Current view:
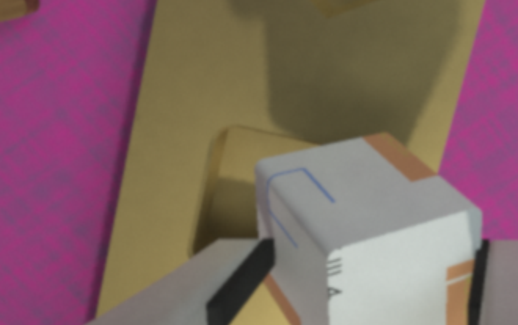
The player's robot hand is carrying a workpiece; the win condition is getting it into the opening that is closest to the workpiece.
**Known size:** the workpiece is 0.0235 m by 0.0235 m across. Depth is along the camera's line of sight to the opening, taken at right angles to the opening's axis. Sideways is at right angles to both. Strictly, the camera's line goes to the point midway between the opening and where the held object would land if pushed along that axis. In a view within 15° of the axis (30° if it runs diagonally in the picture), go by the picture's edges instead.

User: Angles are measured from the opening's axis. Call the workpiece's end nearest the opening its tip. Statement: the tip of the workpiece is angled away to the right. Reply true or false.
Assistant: false

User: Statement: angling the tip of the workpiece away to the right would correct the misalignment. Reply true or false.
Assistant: true

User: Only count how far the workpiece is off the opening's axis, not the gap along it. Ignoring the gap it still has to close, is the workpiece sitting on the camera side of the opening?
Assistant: Yes

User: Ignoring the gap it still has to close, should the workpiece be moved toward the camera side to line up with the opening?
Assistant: No

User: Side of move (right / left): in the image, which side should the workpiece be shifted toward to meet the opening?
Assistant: Left

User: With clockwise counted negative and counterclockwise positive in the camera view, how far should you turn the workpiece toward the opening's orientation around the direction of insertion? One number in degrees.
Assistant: -15.5°

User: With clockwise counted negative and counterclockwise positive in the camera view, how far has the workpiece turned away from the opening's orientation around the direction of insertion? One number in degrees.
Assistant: +15.5°
